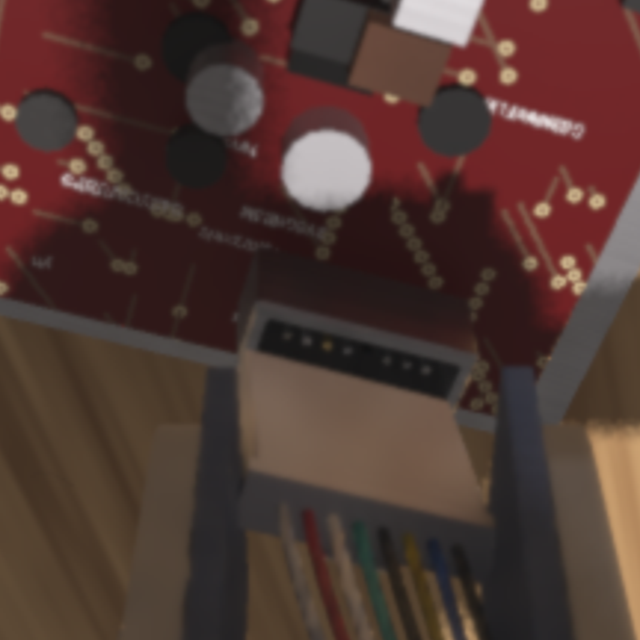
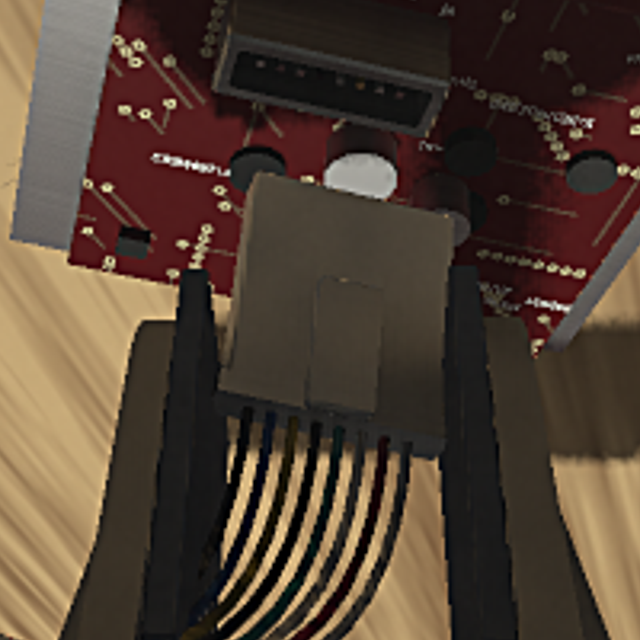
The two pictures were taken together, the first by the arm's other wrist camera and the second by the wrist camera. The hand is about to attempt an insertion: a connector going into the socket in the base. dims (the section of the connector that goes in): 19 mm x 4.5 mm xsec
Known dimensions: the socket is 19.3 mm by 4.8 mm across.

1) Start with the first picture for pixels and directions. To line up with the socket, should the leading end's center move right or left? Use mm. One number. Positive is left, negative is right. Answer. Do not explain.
-2

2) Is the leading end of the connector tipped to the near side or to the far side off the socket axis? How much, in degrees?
far side, 10 degrees

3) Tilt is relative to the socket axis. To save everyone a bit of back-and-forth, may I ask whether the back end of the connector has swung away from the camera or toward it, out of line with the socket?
Toward

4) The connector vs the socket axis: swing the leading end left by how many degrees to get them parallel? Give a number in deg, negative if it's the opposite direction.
-4

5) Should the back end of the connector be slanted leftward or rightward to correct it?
It should be slanted leftward.

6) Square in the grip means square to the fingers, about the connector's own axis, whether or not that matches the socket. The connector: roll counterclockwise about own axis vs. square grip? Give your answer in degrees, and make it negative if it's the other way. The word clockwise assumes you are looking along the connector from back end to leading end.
-18

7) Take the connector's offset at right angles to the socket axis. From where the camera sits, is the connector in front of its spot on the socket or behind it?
in front

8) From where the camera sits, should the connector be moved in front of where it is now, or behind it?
behind
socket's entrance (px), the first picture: [358, 362]
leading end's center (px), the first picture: [340, 397]
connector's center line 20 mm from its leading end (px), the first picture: [366, 511]
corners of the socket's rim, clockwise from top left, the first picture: [267, 317], [462, 366], [444, 404], [253, 358]
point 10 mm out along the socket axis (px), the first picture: [362, 426]
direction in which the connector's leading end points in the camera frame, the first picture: [-0.09, -0.52, 0.85]
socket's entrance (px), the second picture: [330, 89]
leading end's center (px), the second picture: [349, 204]
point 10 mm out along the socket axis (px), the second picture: [327, 162]
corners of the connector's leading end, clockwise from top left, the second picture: [257, 167], [455, 215], [437, 238], [245, 193]
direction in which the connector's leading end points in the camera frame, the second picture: [0.14, -0.86, 0.49]
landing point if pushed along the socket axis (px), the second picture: [351, 122]
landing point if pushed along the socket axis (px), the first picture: [337, 325]
